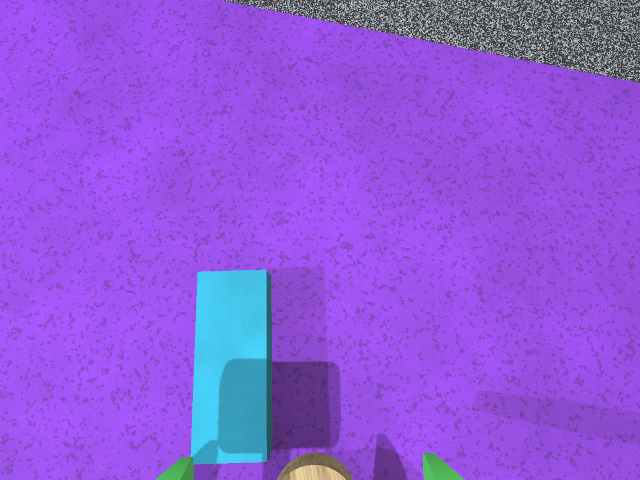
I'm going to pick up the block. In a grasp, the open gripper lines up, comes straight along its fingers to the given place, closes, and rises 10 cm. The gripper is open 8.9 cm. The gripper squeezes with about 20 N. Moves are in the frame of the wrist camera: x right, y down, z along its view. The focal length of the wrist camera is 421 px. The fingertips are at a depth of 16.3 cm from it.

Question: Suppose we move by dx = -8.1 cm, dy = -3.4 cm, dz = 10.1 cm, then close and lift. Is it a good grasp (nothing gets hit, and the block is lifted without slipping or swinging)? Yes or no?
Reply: No

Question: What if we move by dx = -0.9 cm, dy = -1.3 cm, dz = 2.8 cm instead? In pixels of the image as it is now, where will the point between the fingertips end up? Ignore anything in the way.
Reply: (290, 402)

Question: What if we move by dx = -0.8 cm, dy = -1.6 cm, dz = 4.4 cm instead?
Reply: (295, 384)

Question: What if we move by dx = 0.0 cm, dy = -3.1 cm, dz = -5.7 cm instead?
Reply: (301, 460)

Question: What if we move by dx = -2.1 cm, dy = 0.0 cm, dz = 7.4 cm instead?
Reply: (275, 394)

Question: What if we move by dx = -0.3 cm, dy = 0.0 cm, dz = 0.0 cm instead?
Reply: (299, 464)

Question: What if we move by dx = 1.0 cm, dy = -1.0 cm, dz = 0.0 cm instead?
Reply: (333, 438)

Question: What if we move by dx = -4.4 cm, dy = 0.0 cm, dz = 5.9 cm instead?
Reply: (228, 404)
